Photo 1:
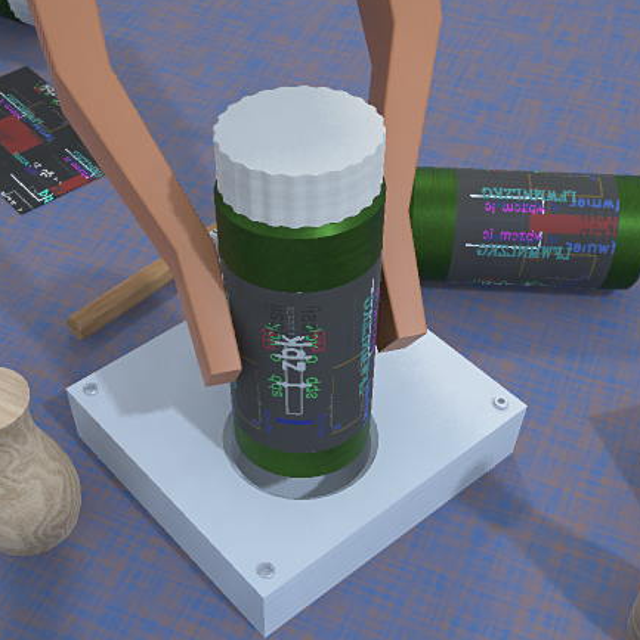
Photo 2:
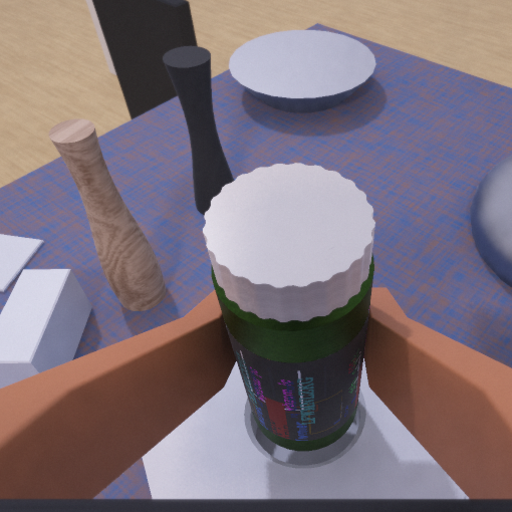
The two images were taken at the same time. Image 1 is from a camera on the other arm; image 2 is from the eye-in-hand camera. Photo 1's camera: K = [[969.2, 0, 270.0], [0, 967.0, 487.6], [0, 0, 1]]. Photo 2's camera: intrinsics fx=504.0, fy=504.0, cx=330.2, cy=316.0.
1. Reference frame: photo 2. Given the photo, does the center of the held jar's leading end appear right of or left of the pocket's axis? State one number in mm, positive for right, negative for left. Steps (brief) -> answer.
Leading end at (305, 401), pocket at (305, 409)
Gap along the axis ≈ 3.5 mm
Pushed straight in, it lands at (305, 406)
Its miss has a component of 0.4 px right
Scale that way ≈ 2.74 px/mm
Offset = 0.4 / 2.74 = 0.1 mm
Final answer: +0.1

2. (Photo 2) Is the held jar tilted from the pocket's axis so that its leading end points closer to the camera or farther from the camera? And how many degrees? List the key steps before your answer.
Leading end at (305, 401)
50 mm back along its center line: (298, 327)
If it were straight, that would be at (298, 315)
The difference has a component of 11.5 px closer to the camera
At about 2.79 px/mm, that's 11.5 / 2.79 = 4.1 mm
Its upper end leans asin(4.1 / 50) = 5° that way, so its leading end points farther from the camera
Final answer: 5° farther
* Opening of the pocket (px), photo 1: (300, 436)
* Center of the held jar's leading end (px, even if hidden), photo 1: (301, 431)
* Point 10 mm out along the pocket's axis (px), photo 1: (301, 413)
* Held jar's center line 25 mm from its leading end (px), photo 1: (301, 365)
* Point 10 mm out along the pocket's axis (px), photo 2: (304, 396)
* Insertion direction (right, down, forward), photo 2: [0.00, 0.62, 0.78]
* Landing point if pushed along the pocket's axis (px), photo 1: (301, 439)
